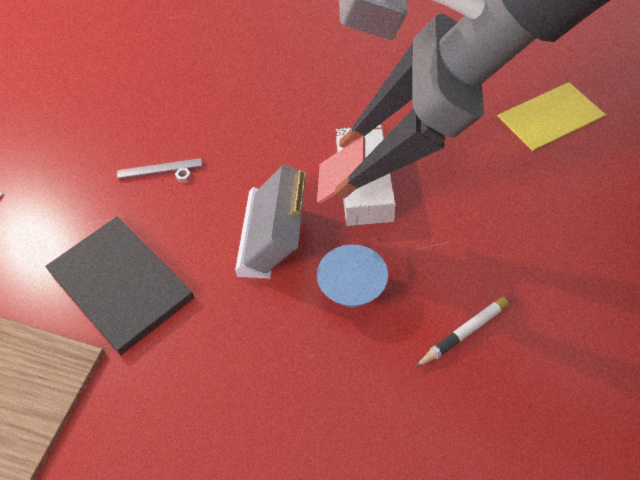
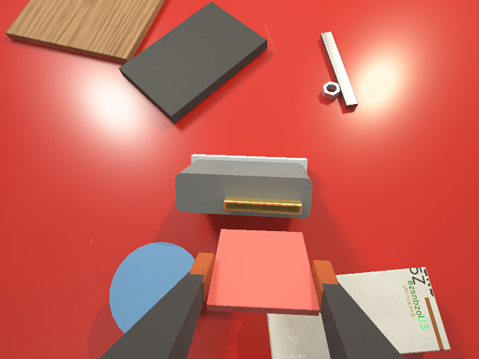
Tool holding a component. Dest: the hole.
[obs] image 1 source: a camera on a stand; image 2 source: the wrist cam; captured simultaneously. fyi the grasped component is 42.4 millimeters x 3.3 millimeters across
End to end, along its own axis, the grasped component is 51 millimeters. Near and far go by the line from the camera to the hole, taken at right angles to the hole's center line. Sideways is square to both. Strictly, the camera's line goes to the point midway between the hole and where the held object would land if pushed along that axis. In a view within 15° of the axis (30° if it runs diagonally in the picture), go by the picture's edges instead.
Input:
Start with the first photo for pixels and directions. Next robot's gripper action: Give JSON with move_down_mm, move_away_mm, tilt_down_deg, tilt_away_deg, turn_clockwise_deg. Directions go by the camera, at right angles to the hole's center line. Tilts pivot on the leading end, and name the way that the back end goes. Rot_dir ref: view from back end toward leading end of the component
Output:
{"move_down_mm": -6.5, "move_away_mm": -4.0, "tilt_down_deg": -8, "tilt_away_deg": -8, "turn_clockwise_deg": 0}
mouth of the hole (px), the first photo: x=300, y=191
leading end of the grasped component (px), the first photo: x=319, y=183
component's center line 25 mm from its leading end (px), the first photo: x=340, y=170
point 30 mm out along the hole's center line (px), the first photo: x=319, y=173
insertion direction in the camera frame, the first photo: [-0.55, 0.43, 0.72]
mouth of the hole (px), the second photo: x=262, y=207
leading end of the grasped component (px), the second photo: x=261, y=233
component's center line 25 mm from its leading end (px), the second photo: x=261, y=264
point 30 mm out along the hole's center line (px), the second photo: x=261, y=227
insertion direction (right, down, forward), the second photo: [0.10, -0.23, 0.97]
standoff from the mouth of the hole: 19.0 mm
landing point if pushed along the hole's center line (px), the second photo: x=262, y=220
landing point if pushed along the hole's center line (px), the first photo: x=307, y=194
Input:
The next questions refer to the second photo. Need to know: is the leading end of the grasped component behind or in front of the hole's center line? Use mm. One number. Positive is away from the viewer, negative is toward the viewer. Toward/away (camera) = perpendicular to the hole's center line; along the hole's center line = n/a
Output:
7.7
